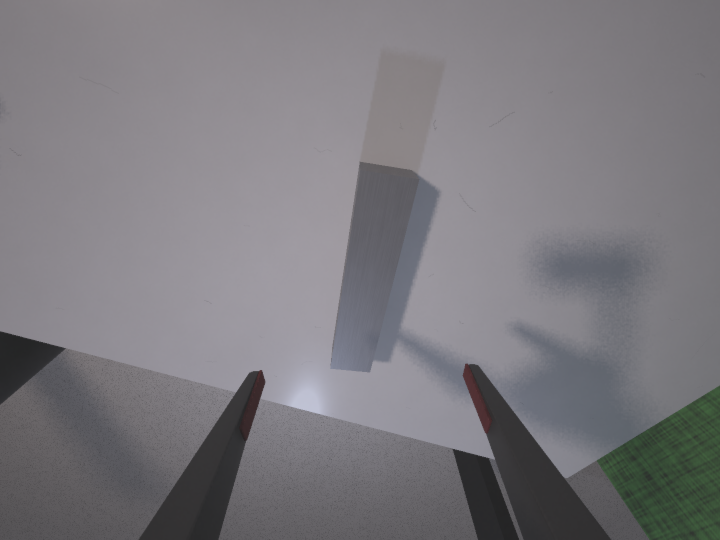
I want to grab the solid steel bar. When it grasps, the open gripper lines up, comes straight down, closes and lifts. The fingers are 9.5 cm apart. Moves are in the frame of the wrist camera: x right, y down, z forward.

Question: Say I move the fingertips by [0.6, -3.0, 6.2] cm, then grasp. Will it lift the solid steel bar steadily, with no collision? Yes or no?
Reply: No

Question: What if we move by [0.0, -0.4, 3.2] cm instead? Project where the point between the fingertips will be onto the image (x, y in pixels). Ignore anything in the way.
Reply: [363, 346]

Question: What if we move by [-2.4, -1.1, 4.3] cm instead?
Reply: [325, 330]

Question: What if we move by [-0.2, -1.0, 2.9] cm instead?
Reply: [359, 337]

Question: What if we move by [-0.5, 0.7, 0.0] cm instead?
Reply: [352, 386]

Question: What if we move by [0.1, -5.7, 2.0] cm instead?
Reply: [365, 255]

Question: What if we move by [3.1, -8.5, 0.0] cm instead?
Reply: [428, 193]

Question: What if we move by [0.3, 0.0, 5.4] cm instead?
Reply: [366, 343]
